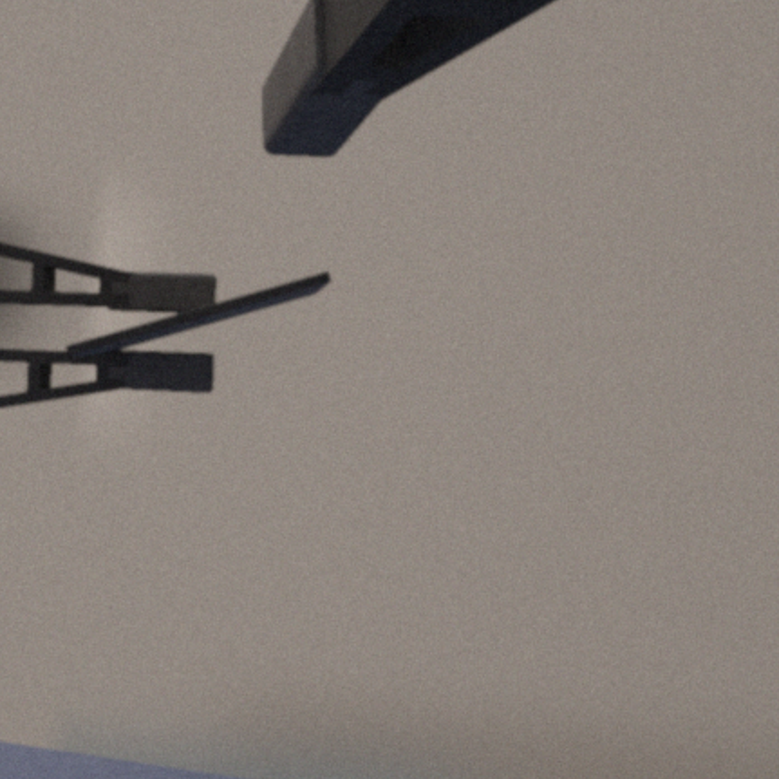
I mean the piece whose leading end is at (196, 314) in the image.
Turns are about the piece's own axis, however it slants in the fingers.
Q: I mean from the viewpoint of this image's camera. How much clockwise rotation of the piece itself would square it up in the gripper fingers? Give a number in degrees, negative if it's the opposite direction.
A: 18
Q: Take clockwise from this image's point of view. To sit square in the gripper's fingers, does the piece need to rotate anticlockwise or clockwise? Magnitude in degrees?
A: 18° clockwise
